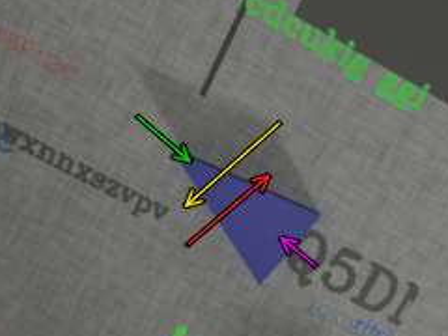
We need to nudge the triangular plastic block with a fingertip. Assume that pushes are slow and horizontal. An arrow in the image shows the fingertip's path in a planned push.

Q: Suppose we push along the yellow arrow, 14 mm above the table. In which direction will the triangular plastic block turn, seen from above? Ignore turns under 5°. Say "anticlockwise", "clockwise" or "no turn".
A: anticlockwise
